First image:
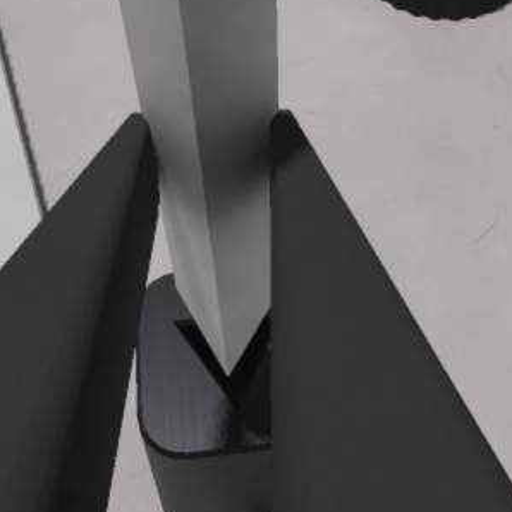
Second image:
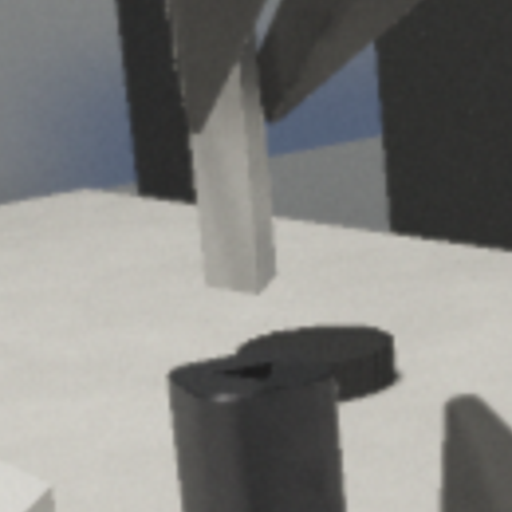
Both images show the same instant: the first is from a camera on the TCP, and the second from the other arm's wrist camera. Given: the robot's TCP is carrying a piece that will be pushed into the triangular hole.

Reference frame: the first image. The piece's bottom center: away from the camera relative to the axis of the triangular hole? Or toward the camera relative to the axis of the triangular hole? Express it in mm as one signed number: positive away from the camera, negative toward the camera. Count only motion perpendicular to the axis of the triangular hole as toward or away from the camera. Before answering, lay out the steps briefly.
The first image: bottom at [228, 316], triangular hole at [231, 345]
The second image: bottom at [247, 285], triangular hole at [248, 369]
Let g be the gap along the axis, d the offset away from the first image's camera, and s the offset to the right in the first image
s ≈ 0.0 mm
In the first image it looks 4.3 mm out along the axis: 0.43 g + 0.9 d = 4.3
In the second image it looks 17.7 mm out along the axis: 0.97 g + 0.24 d + 0.09 s = 17.7
Solving: g = 19.4 mm, d = -4.5 mm
Answer: -4.5
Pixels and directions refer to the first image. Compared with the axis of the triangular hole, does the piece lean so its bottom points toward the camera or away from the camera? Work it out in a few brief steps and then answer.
If it were straight, the piece would be seen about 27° from end-on
It's seen about 24° from end-on
Its top leans 27 - 24 = 3° toward the camera, so its bottom points away from the camera
Answer: away
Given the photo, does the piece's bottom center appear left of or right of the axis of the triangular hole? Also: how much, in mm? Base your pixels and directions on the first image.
0.0 mm
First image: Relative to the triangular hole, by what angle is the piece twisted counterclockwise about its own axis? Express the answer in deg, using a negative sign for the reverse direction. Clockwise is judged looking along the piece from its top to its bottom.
-5
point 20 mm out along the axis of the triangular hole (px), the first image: [225, 287]
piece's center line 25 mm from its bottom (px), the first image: [219, 237]
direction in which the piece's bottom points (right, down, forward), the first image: [0.00, 0.62, 0.79]
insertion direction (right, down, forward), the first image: [0.01, 0.65, 0.76]
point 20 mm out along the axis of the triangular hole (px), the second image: [239, 279]
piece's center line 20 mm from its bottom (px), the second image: [238, 192]
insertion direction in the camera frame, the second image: [0.10, 0.97, 0.22]
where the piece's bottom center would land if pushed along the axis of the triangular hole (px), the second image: [256, 373]
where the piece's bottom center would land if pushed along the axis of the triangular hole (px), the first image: [234, 370]
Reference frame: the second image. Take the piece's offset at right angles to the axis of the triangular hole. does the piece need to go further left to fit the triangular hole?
yes
